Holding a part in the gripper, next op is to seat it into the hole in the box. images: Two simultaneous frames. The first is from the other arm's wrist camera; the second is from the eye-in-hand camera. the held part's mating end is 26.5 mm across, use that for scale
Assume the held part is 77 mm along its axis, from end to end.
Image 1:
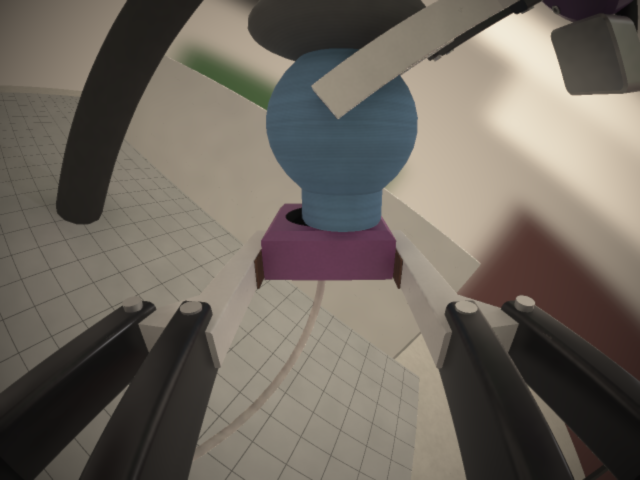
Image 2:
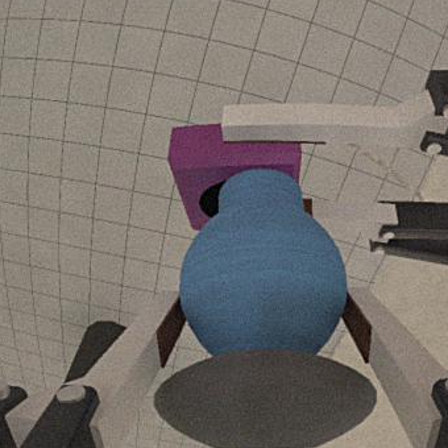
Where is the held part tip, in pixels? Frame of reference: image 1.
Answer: [341, 219]
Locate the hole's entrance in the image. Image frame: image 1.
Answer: [323, 214]
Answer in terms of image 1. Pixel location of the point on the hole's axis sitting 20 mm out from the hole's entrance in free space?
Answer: [322, 159]
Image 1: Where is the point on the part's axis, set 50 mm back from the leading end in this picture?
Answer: [341, 68]
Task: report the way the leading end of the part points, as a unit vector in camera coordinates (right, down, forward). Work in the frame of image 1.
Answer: [0.01, 0.93, 0.36]
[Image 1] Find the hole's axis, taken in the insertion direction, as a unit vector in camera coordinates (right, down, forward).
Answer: [0.01, 0.93, 0.36]
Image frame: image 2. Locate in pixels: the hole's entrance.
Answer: [239, 203]
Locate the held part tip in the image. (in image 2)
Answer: [260, 193]
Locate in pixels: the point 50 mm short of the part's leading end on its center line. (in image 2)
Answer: [264, 348]
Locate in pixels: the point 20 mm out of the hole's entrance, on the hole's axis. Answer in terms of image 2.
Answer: [239, 257]
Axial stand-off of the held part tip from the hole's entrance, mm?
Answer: 0.5 mm
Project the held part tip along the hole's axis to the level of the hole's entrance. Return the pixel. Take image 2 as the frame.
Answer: [260, 192]
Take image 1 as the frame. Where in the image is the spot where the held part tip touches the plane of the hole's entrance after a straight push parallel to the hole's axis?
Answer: [341, 220]
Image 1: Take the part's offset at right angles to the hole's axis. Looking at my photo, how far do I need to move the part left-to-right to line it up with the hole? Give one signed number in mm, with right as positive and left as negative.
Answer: -6.4 mm
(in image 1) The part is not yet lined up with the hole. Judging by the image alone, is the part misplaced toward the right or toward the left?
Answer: Toward the right
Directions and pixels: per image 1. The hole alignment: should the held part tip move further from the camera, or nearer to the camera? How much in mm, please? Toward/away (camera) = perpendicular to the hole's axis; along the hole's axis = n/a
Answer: further, 7.0 mm
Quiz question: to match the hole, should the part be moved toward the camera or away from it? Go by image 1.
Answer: Away from it
